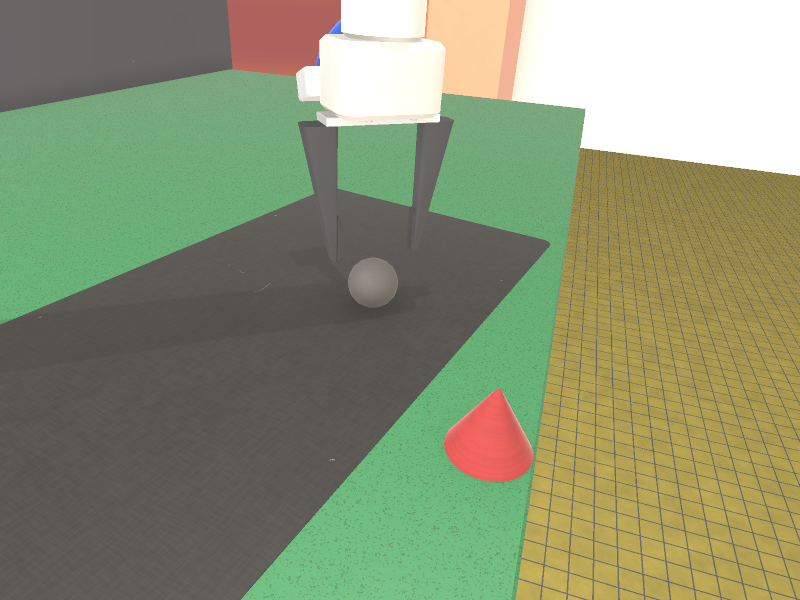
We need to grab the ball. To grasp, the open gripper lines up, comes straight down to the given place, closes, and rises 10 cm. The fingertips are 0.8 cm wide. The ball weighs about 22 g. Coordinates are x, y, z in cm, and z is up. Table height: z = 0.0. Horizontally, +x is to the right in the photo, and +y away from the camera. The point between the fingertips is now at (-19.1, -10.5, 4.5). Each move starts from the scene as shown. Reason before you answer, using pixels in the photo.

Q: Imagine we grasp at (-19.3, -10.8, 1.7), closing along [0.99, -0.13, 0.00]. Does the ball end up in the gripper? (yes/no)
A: Open fingertips: (334, 281) and (407, 290)
Their height above the table: 1.7 cm
Way in: clear.
The fingers overlap it by 2.4 cm from their tips.
Width at the pads: 4.0 cm
Once gripped, the pads press on it head-on.
Weight: about 22 g
Center of mass: (373, 282), 0.1 cm horizontally from the middle of where it's gripped
The pads can hold that.
Answer: yes

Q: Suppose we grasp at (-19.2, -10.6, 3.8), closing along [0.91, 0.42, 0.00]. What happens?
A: Open fingertips: (336, 267) and (406, 257)
Their height above the table: 3.8 cm
Way in: clear.
The fingers overlap it by 0.4 cm from their tips.
They meet a corner or a slope.
That's too steep for friction to hold.
Answer: It slips out of the fingers as they lift.

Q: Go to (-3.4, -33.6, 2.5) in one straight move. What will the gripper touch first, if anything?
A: Path of the gripper's tip: (374, 254) to (677, 508)
Height above the table: 4.5 cm to 2.5 cm
After 17.6 cm, a finger hits the cone at (487, 397).
Answer: The cone

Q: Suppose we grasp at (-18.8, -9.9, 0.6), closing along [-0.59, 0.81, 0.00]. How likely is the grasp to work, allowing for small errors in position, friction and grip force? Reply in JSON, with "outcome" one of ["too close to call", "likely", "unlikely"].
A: Open fingertips: (357, 278) and (397, 308)
Their height above the table: 0.6 cm
Way in: clear.
The fingers overlap it by 3.5 cm from their tips.
Width at the pads: 4.0 cm
Once gripped, the pads press on it about 10° from head-on.
Weight: about 22 g
Center of mass: (373, 282), 0.8 cm horizontally from the middle of where it's gripped
The pads can hold that.
Answer: {"outcome": "likely"}

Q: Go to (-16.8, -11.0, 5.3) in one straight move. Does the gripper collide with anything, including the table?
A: Path of the gripper's tip: (374, 254) to (402, 249)
Height above the table: 4.5 cm to 5.3 cm
Nothing is in the way.
Answer: No

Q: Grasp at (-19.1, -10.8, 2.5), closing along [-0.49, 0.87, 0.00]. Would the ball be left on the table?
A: Open fingertips: (357, 263) and (391, 294)
Their height above the table: 2.5 cm
Way in: clear.
The fingers overlap it by 1.7 cm from their tips.
Width at the pads: 3.9 cm
Once gripped, the pads press on it about 10° from head-on.
Weight: about 22 g
Center of mass: (373, 282), 0.0 cm horizontally from the middle of where it's gripped
The pads can hold that.
Answer: No.
